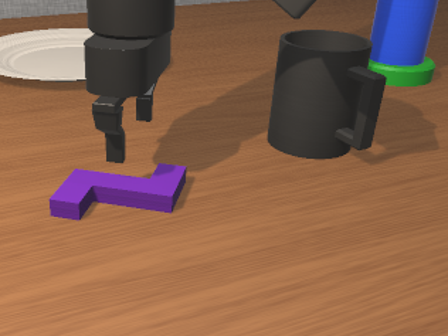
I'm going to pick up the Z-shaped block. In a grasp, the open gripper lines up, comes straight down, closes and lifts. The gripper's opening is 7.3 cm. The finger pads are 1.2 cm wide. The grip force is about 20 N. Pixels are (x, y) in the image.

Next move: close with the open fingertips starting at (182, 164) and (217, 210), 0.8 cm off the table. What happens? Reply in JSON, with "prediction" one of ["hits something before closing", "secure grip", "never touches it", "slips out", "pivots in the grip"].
{"prediction": "slips out"}
